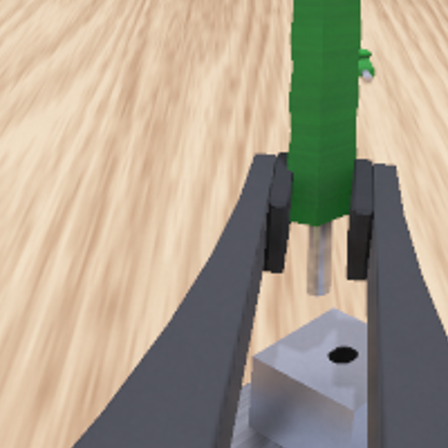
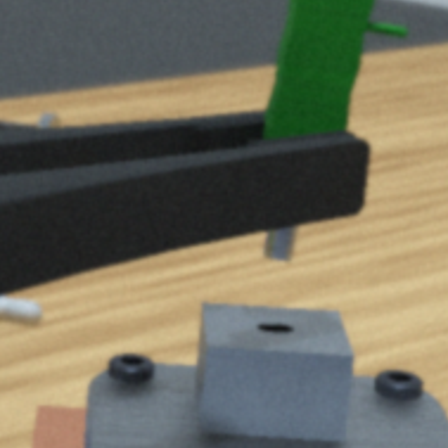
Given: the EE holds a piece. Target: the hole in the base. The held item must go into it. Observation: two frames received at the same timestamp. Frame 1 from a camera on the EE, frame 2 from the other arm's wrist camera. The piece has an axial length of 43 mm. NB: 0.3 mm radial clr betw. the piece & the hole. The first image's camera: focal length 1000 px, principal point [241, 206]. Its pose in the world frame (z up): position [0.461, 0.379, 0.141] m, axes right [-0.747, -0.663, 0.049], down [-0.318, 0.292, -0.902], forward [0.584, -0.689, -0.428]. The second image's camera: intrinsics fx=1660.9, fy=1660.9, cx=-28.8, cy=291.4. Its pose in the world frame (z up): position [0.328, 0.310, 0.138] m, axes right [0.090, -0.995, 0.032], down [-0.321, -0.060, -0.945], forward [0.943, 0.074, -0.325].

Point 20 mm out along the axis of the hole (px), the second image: [290, 168]
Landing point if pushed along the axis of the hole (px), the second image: [271, 315]
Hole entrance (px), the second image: [275, 328]
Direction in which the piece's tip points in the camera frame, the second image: [-0.17, 0.97, 0.18]
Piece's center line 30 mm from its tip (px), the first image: [326, 54]
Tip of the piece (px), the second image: [276, 258]
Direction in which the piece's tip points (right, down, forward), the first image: [-0.01, 0.97, 0.24]
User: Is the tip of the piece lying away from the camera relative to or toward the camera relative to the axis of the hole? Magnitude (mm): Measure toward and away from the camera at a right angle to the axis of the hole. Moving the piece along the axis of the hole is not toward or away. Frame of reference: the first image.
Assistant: Away, 3 mm
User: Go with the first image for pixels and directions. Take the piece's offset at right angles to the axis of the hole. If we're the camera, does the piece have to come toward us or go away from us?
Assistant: toward us
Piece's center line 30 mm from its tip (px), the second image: [328, 14]
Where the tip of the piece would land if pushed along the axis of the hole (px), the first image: [313, 340]
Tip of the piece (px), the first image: [318, 292]
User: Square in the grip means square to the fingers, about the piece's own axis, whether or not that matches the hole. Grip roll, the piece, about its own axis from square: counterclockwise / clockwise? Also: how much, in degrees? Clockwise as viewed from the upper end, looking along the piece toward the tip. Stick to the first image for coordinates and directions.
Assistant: Clockwise, 30.0°
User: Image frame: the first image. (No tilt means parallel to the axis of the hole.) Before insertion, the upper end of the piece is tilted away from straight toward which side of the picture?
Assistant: Left
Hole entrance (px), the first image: [343, 355]
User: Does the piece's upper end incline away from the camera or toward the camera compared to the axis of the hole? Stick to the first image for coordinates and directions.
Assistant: Away
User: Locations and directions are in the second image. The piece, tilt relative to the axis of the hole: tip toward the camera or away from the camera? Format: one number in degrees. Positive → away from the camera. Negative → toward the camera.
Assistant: -9.9
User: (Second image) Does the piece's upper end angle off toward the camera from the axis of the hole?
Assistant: No
